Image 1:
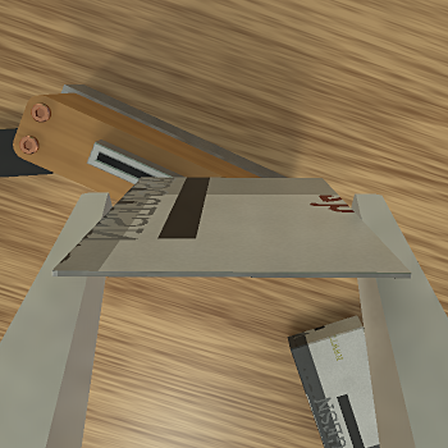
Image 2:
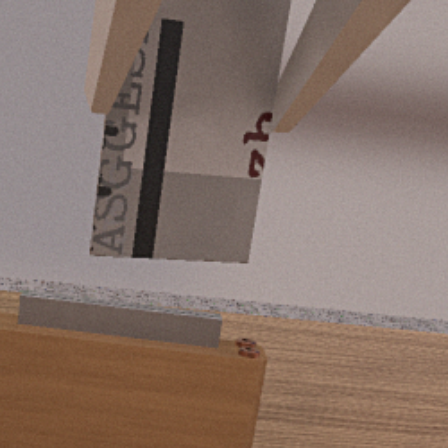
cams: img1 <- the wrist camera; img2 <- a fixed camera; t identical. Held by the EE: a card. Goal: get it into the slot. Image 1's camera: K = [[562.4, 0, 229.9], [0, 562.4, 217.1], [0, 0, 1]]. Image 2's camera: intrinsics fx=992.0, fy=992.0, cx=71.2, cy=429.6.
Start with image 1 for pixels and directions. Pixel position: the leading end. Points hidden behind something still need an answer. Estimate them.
(231, 179)
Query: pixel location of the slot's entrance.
(177, 191)
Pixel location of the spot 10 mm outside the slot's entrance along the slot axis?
(174, 197)
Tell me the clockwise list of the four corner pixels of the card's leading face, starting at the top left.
(146, 177), (317, 177), (317, 180), (146, 180)
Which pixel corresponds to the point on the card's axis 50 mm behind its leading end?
(231, 218)
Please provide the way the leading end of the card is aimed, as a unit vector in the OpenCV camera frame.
[0.00, -0.23, 0.97]
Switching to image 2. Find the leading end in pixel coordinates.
(170, 259)
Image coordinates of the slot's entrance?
(121, 303)
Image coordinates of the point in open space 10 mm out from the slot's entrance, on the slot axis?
(125, 270)
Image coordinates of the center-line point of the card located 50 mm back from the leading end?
(194, 88)
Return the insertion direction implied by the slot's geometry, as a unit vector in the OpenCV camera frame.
[-0.11, 0.94, 0.32]
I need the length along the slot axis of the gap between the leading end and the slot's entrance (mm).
13.0 mm
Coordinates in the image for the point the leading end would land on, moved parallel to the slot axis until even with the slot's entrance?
(165, 300)
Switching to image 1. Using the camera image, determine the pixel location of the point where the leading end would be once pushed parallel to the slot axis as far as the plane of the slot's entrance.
(231, 172)
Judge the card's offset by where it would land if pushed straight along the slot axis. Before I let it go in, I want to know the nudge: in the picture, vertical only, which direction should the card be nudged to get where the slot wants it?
Down
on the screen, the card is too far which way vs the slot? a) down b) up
b
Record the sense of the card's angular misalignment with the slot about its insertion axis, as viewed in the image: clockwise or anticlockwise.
anticlockwise
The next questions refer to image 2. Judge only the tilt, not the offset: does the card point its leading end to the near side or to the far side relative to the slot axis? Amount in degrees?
0 degrees
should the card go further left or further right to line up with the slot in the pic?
further left
